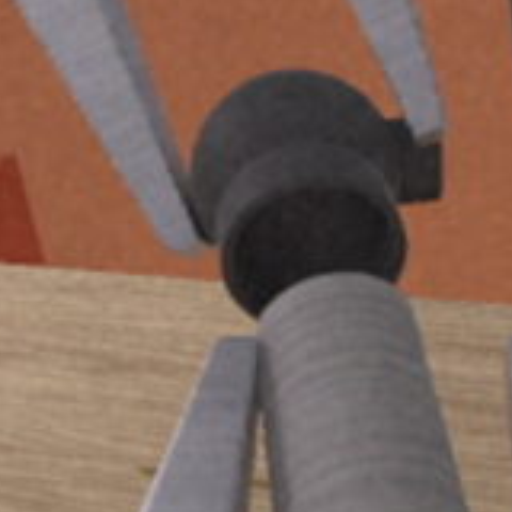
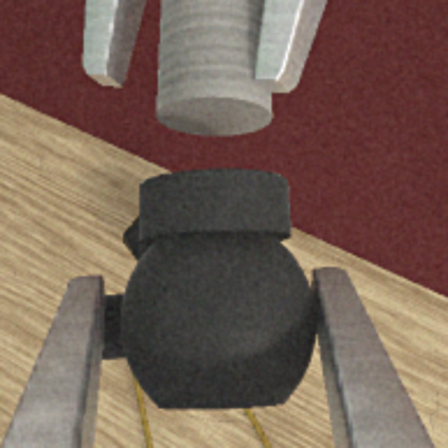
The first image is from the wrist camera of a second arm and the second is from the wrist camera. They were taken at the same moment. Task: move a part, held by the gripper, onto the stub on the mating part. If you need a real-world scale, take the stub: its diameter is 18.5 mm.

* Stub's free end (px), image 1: (335, 335)
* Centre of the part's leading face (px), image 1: (315, 258)
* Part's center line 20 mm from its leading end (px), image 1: (295, 173)
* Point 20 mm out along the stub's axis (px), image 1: (314, 224)
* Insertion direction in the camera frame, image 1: [0.17, 0.54, -0.83]
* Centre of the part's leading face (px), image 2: (213, 183)
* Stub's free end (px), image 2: (214, 117)
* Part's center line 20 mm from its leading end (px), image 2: (218, 320)
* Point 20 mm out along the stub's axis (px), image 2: (212, 242)
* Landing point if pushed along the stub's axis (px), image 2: (214, 113)
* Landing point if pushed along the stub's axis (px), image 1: (327, 324)
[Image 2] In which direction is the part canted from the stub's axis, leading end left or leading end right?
Left
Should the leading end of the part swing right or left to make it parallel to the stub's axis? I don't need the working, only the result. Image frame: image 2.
Right
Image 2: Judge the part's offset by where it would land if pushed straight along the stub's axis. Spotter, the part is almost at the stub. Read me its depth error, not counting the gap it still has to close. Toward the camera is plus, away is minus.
+2.1 mm
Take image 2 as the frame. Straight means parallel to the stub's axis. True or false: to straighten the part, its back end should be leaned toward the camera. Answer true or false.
true
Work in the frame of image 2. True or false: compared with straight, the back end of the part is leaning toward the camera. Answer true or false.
false
